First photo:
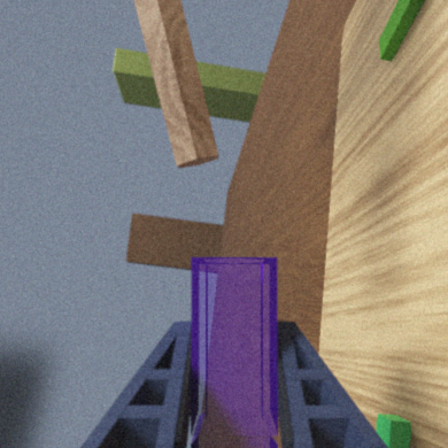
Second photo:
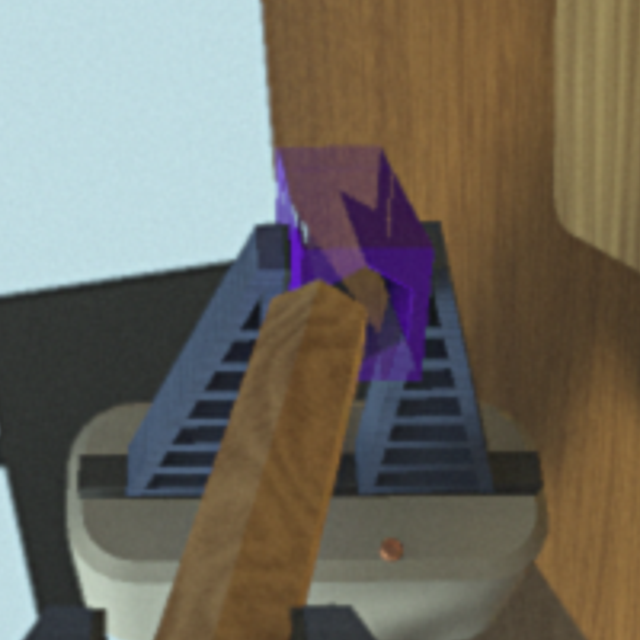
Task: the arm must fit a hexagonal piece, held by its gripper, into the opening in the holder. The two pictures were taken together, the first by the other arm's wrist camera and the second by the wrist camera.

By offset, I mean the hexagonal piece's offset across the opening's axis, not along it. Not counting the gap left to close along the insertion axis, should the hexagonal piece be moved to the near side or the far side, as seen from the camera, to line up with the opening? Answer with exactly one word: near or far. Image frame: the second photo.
far
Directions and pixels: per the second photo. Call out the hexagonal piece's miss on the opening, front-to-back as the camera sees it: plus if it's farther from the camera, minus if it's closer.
-12.6 mm
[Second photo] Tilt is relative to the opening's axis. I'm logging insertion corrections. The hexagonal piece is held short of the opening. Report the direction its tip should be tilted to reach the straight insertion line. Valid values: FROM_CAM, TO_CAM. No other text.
FROM_CAM
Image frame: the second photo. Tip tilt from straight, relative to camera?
6° toward the camera.
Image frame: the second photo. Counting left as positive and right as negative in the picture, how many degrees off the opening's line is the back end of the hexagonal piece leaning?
16°
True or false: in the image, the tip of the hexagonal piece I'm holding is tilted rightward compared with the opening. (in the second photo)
True
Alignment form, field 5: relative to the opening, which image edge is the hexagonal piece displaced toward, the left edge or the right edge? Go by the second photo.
Left edge
